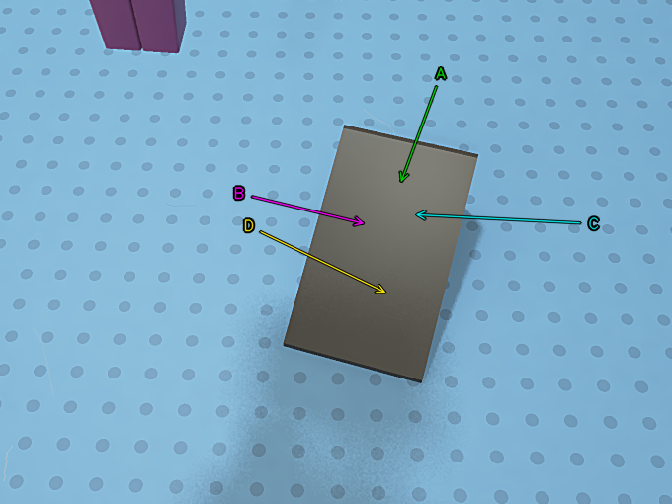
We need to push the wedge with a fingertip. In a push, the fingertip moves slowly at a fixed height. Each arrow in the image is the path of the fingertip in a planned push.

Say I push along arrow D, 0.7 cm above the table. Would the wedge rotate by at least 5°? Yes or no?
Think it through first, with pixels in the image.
The push goes from [260, 231] to [384, 291].
In the image, it goes mostly right.
The center of mass is at [387, 232]. Projected to the push's height, it's at [386, 238].
The push's line passes below the center of mass.
Pushing right, below the center of mass, turns it counterclockwise.
Answer: Yes
